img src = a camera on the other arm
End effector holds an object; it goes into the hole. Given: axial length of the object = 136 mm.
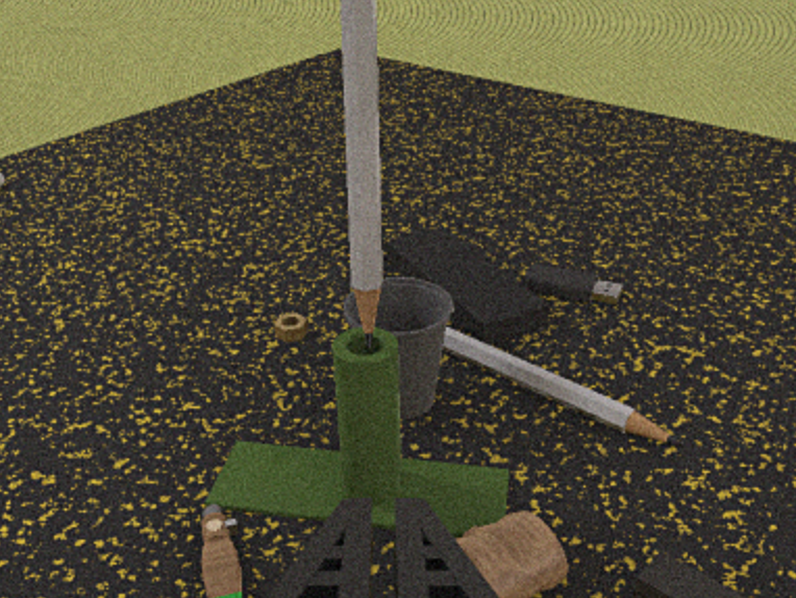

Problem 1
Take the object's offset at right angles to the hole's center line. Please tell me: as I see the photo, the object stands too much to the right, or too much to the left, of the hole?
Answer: Too much to the right
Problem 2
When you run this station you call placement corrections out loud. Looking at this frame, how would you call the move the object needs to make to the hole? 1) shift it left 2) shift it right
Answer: 1
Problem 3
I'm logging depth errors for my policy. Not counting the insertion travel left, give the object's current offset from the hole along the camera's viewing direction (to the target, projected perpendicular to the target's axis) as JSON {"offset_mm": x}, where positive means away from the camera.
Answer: {"offset_mm": -2.2}
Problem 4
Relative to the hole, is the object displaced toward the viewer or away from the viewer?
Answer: Toward the viewer
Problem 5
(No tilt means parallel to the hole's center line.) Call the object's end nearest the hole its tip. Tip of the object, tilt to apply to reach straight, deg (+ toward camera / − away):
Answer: -10°
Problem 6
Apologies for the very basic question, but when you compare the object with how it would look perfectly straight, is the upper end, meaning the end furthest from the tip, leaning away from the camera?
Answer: Yes
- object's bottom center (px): (368, 346)
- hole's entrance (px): (365, 343)
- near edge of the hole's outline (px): (365, 354)
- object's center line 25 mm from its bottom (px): (366, 270)
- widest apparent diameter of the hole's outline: 36 px
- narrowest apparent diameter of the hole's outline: 20 px
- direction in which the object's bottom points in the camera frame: [0.02, 0.91, 0.41]
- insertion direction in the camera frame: [0.03, 0.83, 0.55]
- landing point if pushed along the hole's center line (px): (368, 347)
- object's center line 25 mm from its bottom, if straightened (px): (365, 276)
